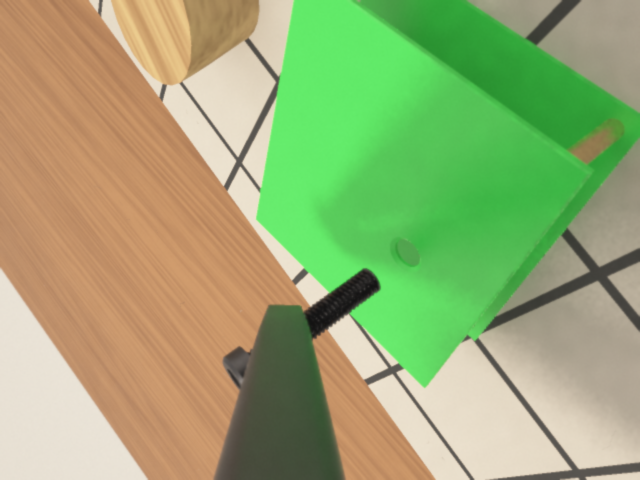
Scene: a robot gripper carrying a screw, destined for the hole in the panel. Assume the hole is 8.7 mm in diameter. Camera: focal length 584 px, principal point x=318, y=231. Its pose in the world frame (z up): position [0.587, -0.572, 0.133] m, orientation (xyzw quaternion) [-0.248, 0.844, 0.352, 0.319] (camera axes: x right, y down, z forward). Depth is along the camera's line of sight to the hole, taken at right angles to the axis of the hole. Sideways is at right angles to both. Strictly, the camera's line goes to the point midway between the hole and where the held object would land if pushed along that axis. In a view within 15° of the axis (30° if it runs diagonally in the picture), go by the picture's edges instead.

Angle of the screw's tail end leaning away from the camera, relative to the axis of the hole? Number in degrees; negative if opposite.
11
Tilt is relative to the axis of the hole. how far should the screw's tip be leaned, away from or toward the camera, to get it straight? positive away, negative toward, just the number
+11°
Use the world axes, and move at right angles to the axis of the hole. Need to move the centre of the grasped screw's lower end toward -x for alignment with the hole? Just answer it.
Yes
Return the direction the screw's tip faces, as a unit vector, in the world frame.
[-0.06, -0.19, -0.98]
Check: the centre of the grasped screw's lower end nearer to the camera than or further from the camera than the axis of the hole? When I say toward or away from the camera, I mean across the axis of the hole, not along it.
Further
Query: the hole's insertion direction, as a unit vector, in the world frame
[0.00, 0.00, -1.00]
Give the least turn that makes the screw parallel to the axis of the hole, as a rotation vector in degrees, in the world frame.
[11, -3, 0]
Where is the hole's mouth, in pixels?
x=405, y=254
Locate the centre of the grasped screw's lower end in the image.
x=371, y=279
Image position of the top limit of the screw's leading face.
x=363, y=267
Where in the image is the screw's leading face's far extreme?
x=367, y=282
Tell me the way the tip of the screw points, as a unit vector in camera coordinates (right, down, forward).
[0.77, -0.51, 0.38]
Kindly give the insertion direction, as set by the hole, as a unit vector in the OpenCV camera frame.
[0.71, -0.44, 0.55]
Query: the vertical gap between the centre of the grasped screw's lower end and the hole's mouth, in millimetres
10.0
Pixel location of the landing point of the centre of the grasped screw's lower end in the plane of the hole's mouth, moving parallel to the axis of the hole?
x=395, y=262
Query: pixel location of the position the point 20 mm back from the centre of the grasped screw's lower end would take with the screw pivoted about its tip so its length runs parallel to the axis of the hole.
x=320, y=316
